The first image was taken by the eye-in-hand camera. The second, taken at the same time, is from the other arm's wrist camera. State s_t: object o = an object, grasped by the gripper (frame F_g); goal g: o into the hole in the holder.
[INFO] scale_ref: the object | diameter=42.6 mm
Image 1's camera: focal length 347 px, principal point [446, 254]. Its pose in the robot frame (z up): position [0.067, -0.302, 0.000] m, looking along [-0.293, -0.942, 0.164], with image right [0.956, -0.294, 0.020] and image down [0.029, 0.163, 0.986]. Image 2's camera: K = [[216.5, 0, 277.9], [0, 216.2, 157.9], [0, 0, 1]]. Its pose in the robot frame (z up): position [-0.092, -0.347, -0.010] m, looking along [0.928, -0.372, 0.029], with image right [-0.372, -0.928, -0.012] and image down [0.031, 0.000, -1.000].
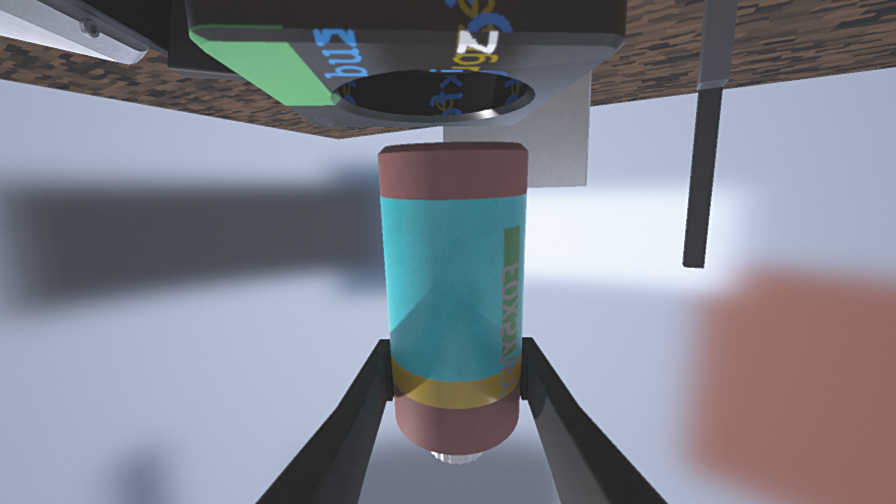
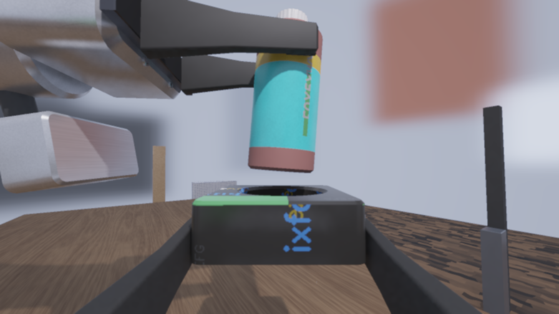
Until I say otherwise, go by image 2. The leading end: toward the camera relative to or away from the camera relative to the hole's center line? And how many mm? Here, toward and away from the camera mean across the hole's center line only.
5 mm away
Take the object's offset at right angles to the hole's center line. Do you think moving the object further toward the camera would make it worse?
No
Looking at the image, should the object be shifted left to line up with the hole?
No
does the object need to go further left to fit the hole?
no
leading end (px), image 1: [452, 146]
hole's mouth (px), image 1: [433, 103]
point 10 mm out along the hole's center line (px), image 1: [434, 140]
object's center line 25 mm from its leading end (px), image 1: [453, 231]
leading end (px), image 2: [280, 170]
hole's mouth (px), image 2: [282, 189]
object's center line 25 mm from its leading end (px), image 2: [283, 132]
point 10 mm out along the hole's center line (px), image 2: [282, 173]
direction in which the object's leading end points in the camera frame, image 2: [-0.07, 1.00, -0.04]
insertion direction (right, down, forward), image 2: [0.00, 1.00, -0.03]
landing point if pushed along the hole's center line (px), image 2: [280, 189]
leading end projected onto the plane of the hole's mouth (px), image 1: [451, 102]
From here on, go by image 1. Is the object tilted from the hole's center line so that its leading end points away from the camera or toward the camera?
toward
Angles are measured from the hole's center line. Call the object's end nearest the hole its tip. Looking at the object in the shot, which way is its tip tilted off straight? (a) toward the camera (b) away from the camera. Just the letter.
a
